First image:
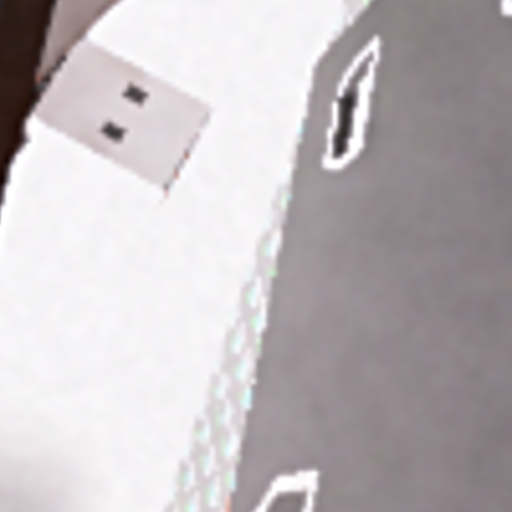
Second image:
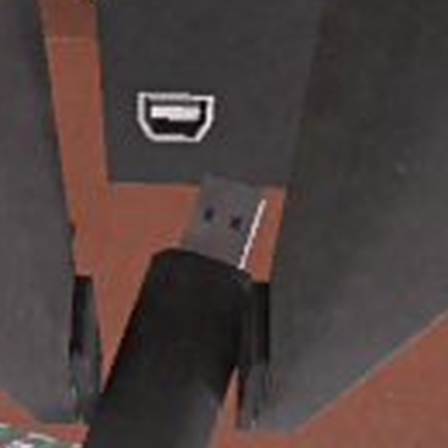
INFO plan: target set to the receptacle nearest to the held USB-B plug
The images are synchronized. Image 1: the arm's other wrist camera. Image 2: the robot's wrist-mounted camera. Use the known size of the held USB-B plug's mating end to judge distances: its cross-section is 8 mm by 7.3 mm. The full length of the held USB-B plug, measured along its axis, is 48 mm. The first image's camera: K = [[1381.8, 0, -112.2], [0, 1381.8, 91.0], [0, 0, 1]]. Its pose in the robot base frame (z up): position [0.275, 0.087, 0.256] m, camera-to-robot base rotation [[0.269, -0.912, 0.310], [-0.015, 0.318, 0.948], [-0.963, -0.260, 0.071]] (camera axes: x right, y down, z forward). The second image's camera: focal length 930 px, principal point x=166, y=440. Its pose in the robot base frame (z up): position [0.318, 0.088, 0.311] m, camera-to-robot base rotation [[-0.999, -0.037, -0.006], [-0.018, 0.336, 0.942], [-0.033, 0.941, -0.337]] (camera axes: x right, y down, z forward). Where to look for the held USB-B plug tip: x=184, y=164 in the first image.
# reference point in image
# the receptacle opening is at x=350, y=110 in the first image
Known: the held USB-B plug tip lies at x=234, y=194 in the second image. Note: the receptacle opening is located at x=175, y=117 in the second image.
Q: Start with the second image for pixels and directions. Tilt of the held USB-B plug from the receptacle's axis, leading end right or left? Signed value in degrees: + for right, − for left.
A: +16.7
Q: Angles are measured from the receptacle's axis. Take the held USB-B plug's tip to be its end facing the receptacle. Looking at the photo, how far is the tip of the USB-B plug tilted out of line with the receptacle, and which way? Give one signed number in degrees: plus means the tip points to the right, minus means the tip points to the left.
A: 16.7°
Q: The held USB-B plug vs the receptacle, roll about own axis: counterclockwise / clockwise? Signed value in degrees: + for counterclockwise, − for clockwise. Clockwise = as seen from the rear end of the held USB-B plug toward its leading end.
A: +0.5
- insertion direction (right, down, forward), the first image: [0.96, 0.26, -0.07]
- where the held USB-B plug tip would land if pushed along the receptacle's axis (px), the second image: x=234, y=119
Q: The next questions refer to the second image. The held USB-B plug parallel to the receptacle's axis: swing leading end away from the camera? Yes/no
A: yes
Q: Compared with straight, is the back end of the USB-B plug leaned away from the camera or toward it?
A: Away from the camera
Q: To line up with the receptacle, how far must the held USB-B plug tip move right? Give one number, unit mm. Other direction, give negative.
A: -8.0
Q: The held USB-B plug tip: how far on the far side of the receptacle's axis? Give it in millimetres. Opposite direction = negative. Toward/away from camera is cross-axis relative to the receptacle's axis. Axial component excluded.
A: +0.2
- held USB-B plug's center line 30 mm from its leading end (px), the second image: x=160, y=403
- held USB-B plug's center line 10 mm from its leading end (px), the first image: x=72, y=102
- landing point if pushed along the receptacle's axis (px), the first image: x=334, y=204
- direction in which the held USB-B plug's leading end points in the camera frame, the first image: [0.84, 0.48, -0.24]
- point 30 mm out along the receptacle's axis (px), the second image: x=168, y=317
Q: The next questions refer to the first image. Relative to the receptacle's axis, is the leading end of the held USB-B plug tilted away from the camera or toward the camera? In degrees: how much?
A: toward, 10.8 degrees
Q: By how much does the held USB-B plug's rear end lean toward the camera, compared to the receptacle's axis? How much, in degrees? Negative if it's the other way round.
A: -10.8
